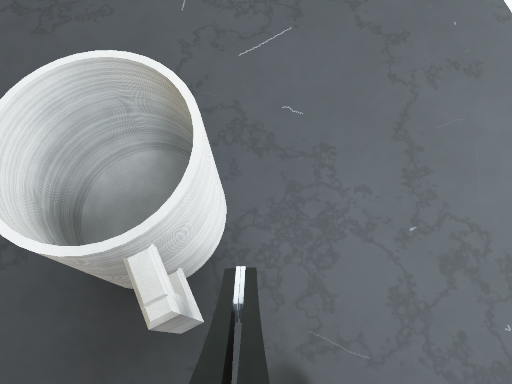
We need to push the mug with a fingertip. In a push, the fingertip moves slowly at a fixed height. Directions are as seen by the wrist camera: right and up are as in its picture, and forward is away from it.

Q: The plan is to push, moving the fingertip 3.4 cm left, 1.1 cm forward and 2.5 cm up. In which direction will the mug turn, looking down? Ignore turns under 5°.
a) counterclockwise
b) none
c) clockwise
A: b
